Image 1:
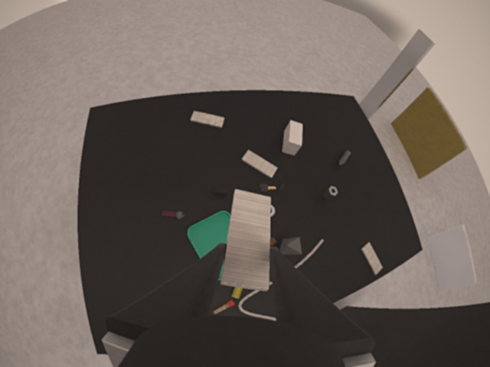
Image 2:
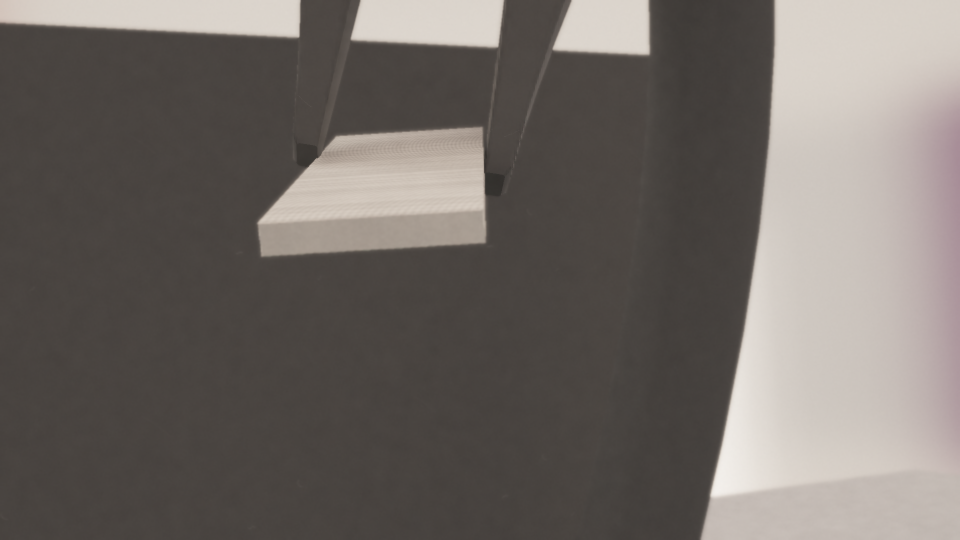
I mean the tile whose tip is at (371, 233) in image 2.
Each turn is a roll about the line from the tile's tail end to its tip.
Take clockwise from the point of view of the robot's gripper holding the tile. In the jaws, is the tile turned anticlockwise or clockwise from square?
Clockwise
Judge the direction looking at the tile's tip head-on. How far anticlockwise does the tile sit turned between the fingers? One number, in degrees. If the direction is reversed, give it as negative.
13
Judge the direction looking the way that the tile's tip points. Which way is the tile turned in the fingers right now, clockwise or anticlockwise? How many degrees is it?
Clockwise, 13 deg
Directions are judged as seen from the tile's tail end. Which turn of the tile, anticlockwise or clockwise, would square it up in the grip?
Anticlockwise
